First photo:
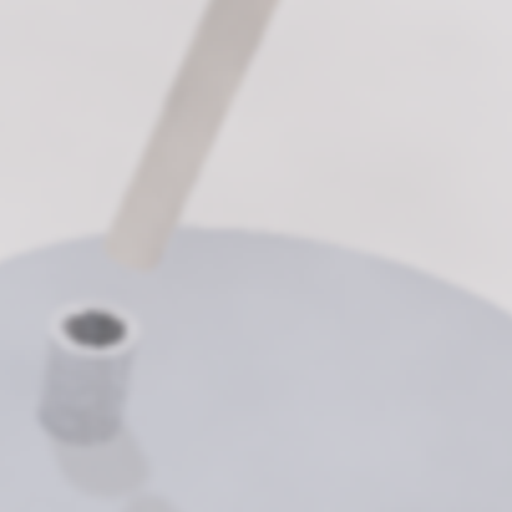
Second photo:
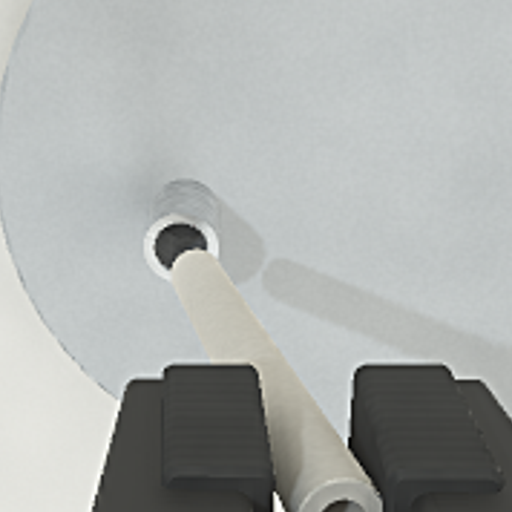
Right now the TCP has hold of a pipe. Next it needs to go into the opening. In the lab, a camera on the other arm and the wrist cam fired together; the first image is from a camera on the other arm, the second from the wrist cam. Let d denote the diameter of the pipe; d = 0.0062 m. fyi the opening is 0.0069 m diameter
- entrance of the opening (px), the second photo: (180, 248)
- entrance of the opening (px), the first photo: (94, 327)
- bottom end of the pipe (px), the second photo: (195, 274)
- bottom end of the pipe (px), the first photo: (130, 253)

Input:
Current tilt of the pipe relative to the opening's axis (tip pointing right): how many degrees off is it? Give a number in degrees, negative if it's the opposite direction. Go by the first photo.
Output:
-14

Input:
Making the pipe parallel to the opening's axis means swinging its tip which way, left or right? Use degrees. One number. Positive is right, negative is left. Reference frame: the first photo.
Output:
14
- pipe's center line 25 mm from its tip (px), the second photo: (229, 331)
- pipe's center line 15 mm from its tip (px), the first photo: (188, 124)
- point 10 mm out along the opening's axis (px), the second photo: (176, 280)
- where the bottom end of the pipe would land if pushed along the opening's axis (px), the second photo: (198, 241)
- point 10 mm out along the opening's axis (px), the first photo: (106, 250)

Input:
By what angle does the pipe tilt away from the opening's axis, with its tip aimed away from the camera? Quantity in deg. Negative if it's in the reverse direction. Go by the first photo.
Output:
-6

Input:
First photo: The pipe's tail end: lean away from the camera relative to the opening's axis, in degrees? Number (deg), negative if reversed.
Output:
6
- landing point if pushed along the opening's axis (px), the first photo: (117, 331)
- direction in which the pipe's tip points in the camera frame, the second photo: [-0.05, -0.28, 0.96]

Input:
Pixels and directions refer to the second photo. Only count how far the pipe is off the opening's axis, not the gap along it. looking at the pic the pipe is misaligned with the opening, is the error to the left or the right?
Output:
to the right
